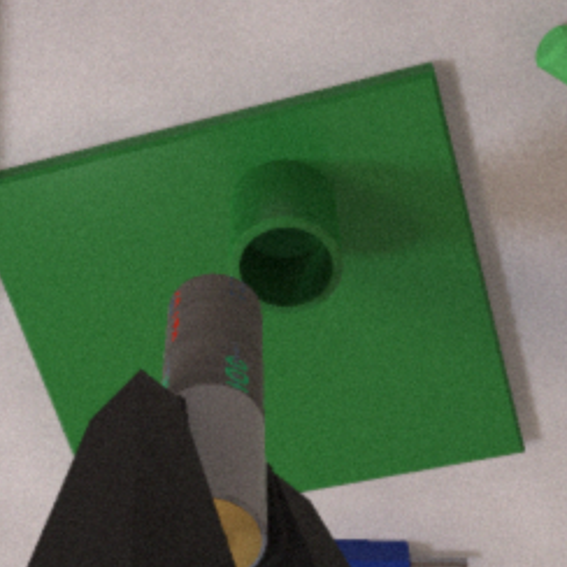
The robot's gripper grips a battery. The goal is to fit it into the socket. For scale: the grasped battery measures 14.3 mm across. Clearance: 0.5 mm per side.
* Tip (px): (214, 312)
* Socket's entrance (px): (285, 267)
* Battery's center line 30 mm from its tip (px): (211, 435)
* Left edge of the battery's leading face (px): (168, 311)
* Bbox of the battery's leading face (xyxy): [168, 272, 261, 350]
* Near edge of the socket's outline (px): (286, 227)
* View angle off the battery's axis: 33°
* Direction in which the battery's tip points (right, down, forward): [0.11, -0.44, 0.89]
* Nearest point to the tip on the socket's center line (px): (288, 322)
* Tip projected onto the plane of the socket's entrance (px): (217, 258)
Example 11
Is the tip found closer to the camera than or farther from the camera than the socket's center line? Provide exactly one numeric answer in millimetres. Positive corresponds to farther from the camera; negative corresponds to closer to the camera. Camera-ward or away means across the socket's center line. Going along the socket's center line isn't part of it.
-1.7
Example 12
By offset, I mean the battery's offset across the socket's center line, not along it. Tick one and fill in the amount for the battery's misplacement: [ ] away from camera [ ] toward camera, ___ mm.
Toward camera, 1.7 mm
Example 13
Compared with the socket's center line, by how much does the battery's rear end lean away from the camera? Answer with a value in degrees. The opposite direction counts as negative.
0
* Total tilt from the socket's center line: 0°
